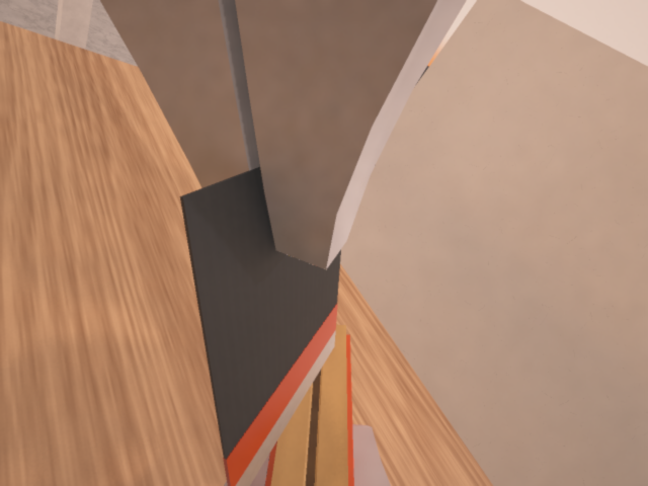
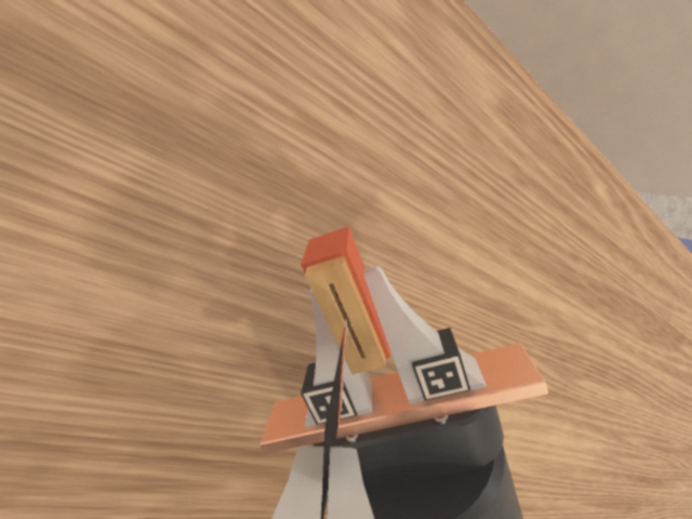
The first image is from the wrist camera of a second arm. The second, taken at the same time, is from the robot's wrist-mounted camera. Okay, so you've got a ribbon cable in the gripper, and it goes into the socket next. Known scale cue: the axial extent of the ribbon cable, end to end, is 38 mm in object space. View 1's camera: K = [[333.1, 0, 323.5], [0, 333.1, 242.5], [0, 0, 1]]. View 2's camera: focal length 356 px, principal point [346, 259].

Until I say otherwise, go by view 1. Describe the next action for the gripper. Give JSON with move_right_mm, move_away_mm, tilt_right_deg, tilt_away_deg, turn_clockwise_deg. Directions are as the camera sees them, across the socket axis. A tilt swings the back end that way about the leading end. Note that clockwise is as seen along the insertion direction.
{"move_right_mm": 3.3, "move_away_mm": 5.5, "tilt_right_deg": 0, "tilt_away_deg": -8, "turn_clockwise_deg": -23}
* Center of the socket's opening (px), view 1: [314, 408]
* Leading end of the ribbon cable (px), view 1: [294, 408]
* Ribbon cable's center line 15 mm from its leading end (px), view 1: [295, 332]
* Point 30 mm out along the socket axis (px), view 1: [323, 286]
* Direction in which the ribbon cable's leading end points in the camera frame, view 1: [-0.04, 0.88, 0.46]
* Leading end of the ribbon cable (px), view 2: [343, 363]
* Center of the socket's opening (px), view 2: [347, 324]
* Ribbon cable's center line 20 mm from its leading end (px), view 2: [334, 414]
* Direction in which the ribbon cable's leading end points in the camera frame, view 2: [0.10, -0.34, 0.94]
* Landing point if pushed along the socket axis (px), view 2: [345, 340]
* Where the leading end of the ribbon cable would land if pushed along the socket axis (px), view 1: [294, 440]
